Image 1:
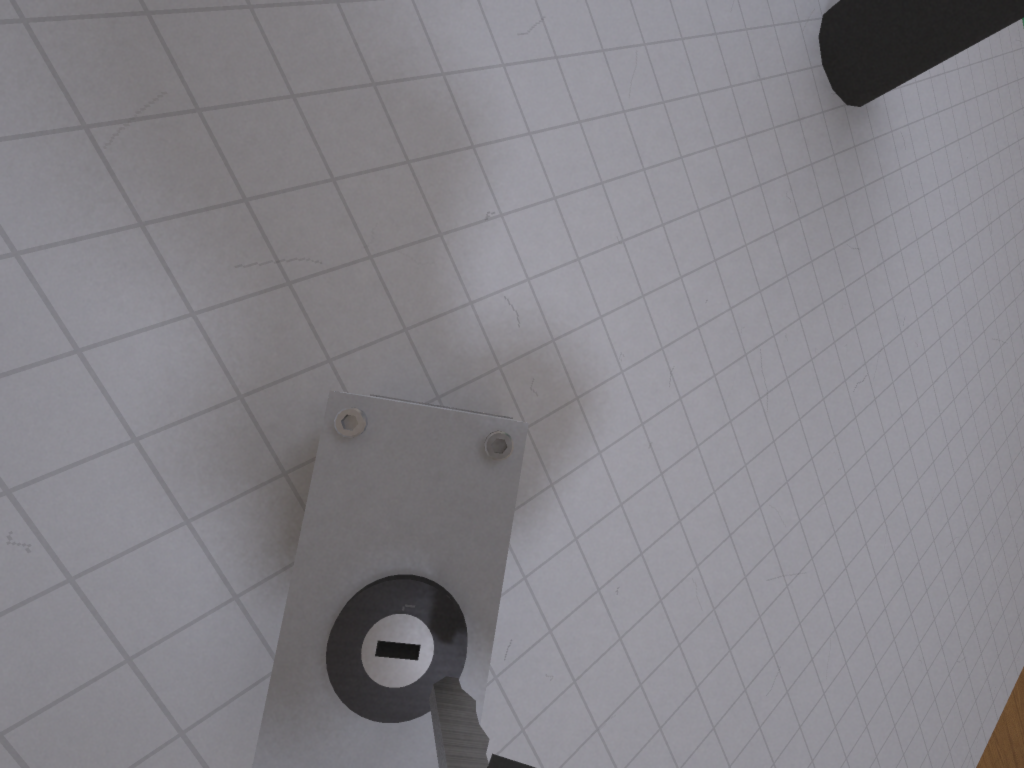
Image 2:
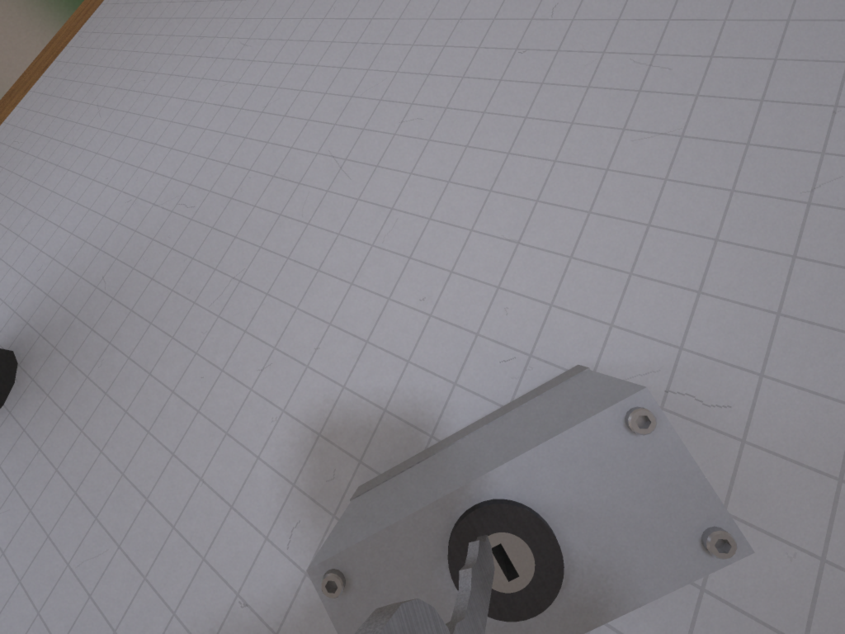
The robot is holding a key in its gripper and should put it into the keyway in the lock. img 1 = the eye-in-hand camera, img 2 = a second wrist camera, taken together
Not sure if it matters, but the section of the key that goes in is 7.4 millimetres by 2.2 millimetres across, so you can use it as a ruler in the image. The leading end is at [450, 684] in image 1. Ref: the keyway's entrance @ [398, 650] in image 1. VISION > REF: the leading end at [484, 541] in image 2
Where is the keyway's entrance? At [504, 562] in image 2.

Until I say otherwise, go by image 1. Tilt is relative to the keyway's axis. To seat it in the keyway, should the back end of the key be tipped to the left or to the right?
left
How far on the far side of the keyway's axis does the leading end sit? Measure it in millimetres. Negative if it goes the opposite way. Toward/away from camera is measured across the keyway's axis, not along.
0
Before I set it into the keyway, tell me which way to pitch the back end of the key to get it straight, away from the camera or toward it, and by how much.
Away from the camera by 8°
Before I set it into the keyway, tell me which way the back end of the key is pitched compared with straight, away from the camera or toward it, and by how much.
Toward the camera by 8°
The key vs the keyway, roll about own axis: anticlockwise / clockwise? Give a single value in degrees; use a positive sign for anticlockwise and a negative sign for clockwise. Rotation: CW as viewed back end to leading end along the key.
-8
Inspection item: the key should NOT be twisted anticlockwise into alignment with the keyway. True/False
False
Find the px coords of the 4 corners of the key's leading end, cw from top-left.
[446, 676], [458, 678], [454, 692], [442, 690]
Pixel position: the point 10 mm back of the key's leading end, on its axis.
[459, 723]
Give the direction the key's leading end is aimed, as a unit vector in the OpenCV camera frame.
[-0.29, 0.17, 0.94]
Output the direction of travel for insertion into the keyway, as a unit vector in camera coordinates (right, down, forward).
[-0.11, 0.06, 0.99]
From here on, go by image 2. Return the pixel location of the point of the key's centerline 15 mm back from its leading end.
[472, 592]
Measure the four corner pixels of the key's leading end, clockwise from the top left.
[477, 537], [487, 534], [491, 546], [481, 548]
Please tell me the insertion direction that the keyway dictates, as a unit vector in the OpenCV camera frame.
[0.12, 0.05, 0.99]
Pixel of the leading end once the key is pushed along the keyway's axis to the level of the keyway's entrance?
[481, 520]
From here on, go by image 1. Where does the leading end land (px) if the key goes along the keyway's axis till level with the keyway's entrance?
[452, 656]
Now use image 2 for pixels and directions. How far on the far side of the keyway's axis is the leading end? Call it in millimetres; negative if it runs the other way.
-10
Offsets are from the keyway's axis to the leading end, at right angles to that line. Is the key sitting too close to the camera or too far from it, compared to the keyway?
Too close
